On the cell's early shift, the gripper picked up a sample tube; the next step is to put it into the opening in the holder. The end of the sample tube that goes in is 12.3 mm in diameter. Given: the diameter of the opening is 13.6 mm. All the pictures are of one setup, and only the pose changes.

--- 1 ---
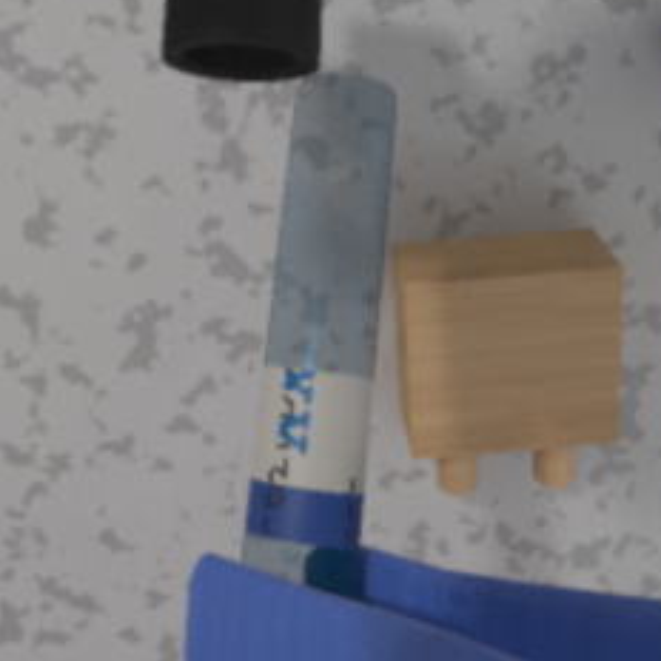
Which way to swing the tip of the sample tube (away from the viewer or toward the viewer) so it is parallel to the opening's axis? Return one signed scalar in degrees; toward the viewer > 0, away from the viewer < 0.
+4
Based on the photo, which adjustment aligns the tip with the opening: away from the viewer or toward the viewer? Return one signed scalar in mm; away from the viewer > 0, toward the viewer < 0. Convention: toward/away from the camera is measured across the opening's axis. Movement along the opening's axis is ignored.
-5.6
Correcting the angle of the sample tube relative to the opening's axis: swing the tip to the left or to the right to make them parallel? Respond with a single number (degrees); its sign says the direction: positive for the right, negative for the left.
-4
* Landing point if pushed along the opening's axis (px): (347, 79)

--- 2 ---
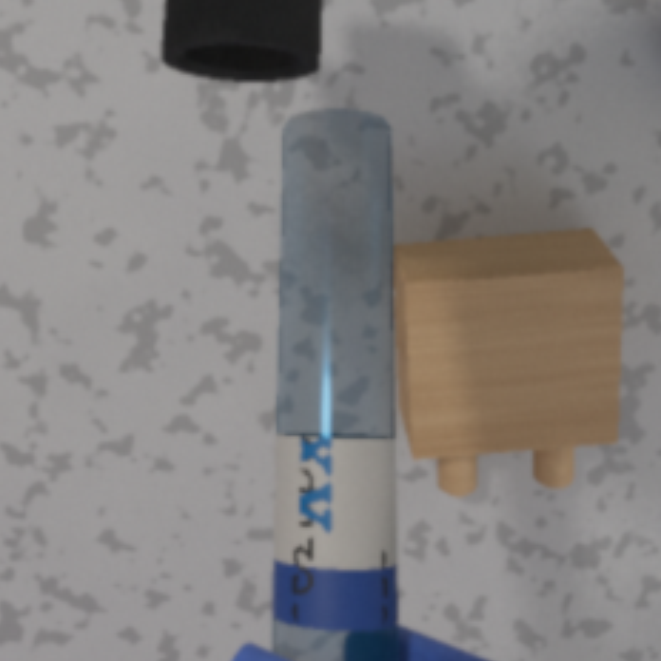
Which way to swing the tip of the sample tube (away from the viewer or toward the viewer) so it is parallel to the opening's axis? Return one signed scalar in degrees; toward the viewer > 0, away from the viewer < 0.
+4
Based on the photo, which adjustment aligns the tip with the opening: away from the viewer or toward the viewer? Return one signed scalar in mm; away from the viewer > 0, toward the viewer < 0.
+1.3
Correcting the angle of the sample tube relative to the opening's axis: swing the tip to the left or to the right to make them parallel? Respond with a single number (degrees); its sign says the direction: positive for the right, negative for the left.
+1
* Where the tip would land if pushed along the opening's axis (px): (338, 64)

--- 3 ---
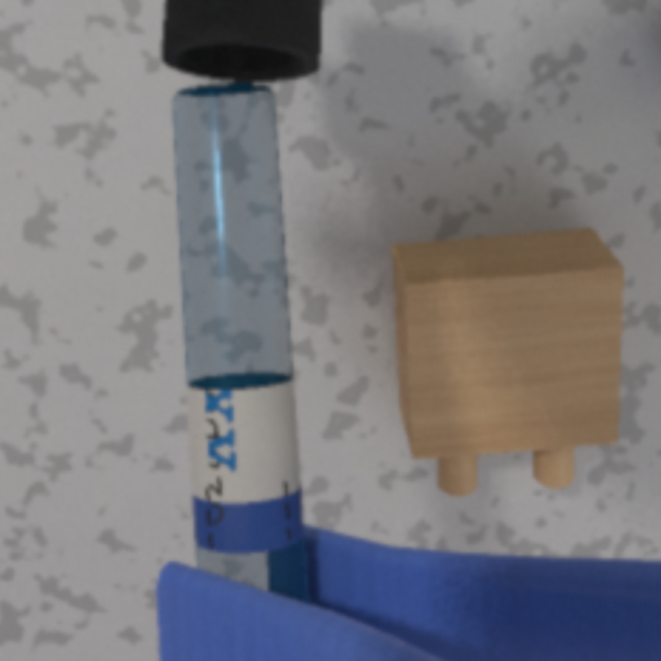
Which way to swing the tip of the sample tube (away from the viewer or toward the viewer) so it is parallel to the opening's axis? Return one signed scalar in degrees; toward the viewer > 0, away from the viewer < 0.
-6
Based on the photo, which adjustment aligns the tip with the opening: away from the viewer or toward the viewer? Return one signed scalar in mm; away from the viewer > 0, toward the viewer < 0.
-2.8
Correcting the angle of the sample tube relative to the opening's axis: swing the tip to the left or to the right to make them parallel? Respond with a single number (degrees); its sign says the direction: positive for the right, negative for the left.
+7
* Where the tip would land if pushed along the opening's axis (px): (224, 68)
